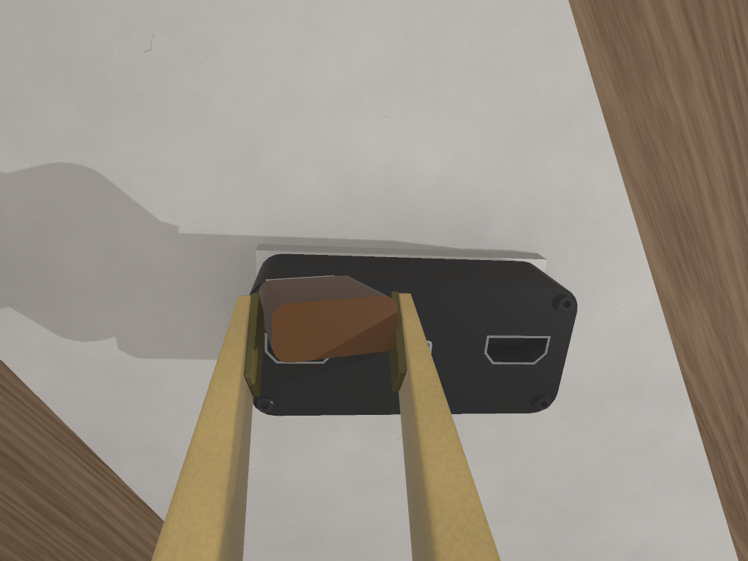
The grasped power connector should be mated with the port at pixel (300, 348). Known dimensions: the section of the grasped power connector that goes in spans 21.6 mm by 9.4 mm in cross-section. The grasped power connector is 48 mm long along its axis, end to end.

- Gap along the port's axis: 0.0033 m
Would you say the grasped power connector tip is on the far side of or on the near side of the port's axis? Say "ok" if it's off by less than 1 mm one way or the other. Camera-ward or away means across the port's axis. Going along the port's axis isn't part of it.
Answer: Near side
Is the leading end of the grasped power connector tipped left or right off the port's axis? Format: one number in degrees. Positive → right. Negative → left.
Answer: -11
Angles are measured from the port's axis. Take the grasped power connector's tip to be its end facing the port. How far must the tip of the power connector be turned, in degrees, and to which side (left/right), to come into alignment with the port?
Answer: 11 degrees, right
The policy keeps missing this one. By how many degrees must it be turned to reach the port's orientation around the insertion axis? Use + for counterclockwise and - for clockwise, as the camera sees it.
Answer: -2°
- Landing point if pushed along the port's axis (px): (301,288)
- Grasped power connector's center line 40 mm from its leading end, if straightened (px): (293,354)
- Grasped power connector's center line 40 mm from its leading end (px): (329,320)
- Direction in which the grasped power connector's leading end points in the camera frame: [-0.32, -0.14, 0.94]
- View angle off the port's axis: 29 deg
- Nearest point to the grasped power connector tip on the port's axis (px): (299,353)
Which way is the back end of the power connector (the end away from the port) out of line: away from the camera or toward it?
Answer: Toward it
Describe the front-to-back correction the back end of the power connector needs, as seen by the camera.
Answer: Leaning away from the camera
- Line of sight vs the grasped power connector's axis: 14 deg
